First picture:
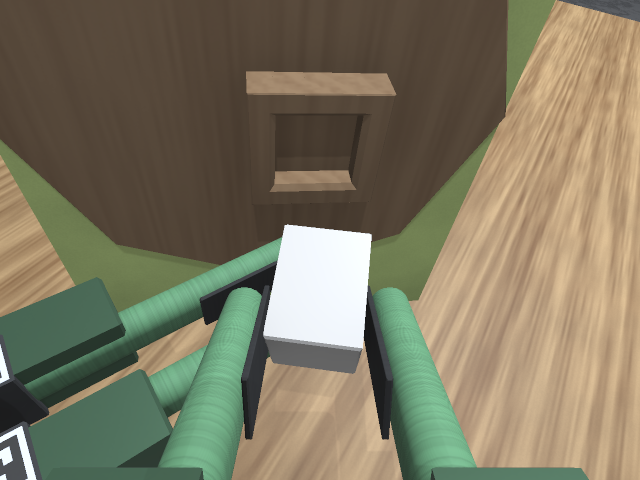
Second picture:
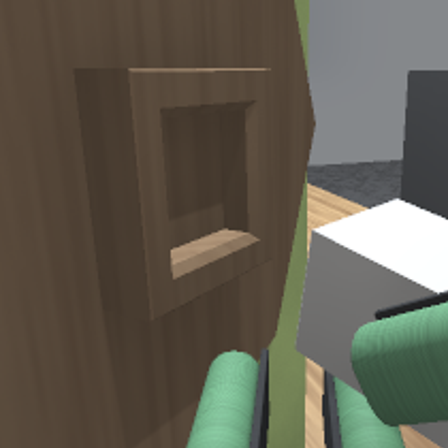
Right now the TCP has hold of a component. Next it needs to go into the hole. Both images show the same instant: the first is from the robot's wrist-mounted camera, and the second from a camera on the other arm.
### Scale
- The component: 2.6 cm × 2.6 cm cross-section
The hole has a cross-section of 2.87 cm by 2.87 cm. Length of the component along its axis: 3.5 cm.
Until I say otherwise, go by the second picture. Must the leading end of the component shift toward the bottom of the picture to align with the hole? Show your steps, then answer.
Leading end at (344, 271), hole at (217, 184)
Gap along the axis ≈ 29.5 mm
Pushed straight in, it lands at (223, 250)
Its miss has a component of 64.8 px toward the bottom of the picture
Scale that way ≈ 4.62 px/mm
Offset = 64.8 / 4.62 = 14.0 mm
So: No

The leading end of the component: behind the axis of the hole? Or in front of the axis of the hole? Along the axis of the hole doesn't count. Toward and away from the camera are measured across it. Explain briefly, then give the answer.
The second picture: leading end at (344, 271), hole at (217, 184)
The first picture: leading end at (327, 249), hole at (317, 155)
Let g be the gap along the axis, d the offset away from the second picture's camera, and s the offset downward in the second picture
s ≈ 14.0 mm
In the second picture it looks 26.5 mm out along the axis: 0.81 g + 0.58 d - 0.04 s = 26.5
In the first picture it looks -2.6 mm across the axis (right is positive): 0.86 d - 0.51 s = -2.6
Solving: g = 29.6 mm, d = 5.3 mm
So: Behind

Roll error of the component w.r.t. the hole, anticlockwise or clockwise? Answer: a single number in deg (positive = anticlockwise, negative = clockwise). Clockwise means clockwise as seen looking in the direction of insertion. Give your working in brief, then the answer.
Across its leading end, its midline runs from (335, 322) to (354, 215)
Matched to the hole, that would run from (332, 323) to (358, 214)
So it's rolled about 5° anticlockwise
So: 5

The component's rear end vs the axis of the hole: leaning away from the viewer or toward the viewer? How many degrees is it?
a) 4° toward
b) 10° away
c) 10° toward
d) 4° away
c

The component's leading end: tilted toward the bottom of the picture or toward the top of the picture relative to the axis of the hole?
Up

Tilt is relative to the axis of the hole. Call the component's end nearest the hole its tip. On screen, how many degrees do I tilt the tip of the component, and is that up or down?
15°, down
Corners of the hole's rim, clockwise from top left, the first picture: (275, 119), (364, 119), (352, 186), (275, 187)
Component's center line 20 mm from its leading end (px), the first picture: (319, 306)
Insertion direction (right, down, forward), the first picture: [-0.12, -0.74, 0.66]
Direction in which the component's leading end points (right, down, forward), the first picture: [0.13, -0.85, 0.51]
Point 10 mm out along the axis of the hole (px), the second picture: (257, 188)
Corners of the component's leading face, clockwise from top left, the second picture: (311, 231), (392, 201), (370, 303), (295, 343)
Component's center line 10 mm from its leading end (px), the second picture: (384, 293)
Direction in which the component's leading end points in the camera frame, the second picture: [-0.72, -0.42, 0.55]
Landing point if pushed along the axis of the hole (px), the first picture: (316, 187)
